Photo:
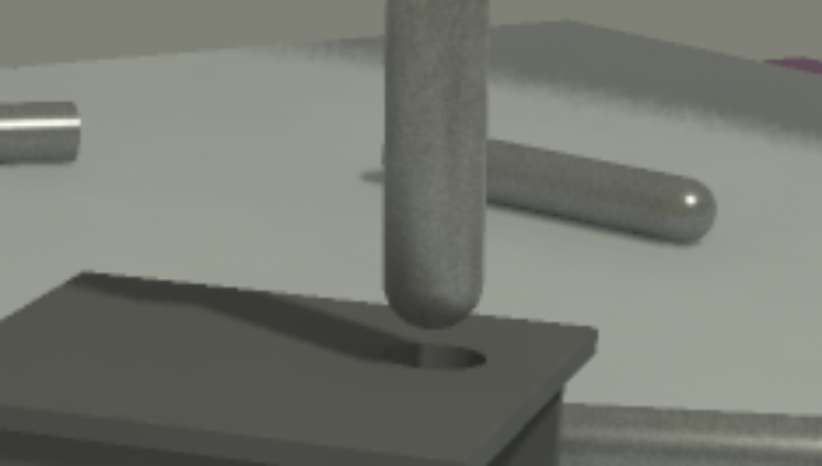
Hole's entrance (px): [433, 356]
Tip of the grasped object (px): [432, 327]
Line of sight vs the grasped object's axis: 77°
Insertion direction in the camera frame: [-0.01, 0.96, 0.26]
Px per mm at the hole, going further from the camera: 1.9
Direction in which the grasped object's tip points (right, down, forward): [0.03, 0.97, 0.25]

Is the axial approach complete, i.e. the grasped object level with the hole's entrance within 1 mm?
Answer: No
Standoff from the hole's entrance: 4.9 mm
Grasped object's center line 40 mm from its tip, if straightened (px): [451, 14]

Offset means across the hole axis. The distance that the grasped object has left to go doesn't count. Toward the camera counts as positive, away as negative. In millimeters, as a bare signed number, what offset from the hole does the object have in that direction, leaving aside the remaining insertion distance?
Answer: 4.7

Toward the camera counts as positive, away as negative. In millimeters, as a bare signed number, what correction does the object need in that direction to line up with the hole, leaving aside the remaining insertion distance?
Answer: -4.7

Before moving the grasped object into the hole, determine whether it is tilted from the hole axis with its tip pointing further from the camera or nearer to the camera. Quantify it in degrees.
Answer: 0°

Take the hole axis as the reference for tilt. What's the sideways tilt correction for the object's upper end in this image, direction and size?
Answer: Right, 2°

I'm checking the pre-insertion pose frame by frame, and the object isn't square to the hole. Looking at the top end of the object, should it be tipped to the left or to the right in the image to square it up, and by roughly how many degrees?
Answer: To the right, about 2°
